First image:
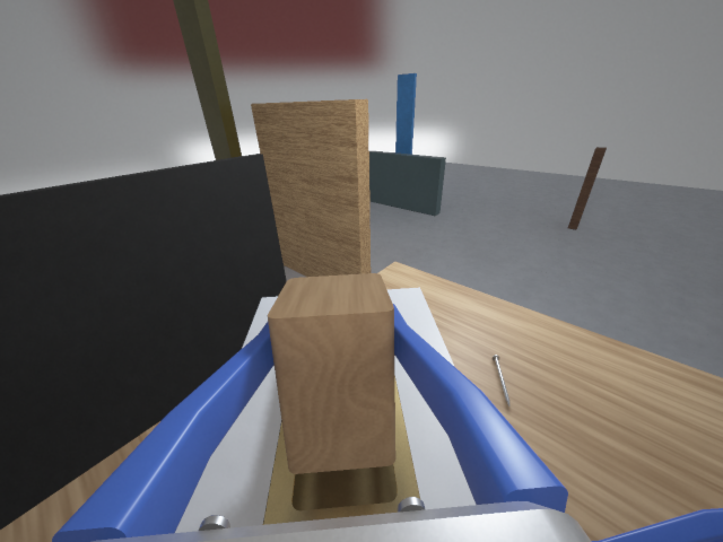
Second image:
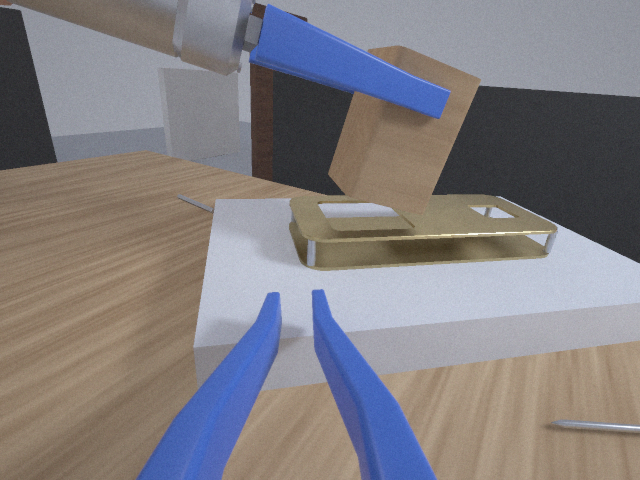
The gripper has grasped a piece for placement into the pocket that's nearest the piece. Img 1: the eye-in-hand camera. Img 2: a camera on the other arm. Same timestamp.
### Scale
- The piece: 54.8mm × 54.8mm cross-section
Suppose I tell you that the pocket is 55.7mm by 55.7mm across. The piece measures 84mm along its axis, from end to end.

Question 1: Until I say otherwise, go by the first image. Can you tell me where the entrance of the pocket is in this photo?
[344, 449]
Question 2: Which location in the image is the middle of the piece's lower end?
[342, 425]
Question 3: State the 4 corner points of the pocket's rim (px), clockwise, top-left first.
[302, 409], [384, 402], [399, 501], [290, 511]
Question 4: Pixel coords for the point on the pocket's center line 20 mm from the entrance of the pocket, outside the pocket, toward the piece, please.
[342, 429]
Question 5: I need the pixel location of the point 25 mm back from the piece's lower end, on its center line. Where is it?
[340, 389]
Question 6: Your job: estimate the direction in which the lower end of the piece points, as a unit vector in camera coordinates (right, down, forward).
[0.04, 0.96, 0.26]
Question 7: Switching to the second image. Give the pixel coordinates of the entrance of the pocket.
[363, 213]
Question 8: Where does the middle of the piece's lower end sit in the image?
[372, 193]
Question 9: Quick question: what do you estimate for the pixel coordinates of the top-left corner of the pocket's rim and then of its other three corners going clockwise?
[315, 201], [385, 200], [417, 228], [334, 231]
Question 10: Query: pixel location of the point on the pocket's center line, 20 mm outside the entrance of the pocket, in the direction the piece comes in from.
[366, 185]
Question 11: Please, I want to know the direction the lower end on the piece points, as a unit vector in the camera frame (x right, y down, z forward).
[-0.30, 0.89, 0.34]
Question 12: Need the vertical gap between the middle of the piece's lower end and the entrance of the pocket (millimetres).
14.8 mm
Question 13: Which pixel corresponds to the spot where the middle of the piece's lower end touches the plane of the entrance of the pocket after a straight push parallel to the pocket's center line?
[370, 213]
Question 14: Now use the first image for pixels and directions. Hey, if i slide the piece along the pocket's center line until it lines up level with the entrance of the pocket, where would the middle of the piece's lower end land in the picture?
[344, 439]
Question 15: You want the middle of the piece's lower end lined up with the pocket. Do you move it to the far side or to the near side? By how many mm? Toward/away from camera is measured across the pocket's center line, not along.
Near side, 5.3 mm
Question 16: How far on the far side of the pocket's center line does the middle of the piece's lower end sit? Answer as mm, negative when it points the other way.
+5.3
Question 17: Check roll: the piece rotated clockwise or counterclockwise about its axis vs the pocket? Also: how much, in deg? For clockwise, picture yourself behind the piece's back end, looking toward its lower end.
0.0 deg
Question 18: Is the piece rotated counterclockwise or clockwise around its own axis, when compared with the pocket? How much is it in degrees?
0.0 deg
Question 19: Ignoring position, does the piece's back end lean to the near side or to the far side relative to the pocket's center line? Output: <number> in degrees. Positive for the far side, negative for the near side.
+14.1
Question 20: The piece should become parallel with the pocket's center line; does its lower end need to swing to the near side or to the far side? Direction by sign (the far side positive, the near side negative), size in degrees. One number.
+14.1
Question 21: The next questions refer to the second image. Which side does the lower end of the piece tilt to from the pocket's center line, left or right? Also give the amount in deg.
Left, 13.3 deg
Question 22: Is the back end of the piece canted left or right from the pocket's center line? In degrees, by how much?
Right, 13.3 deg
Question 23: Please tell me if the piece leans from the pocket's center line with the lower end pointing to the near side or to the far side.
Near side
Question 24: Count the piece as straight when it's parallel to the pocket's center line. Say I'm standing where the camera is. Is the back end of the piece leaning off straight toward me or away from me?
Away
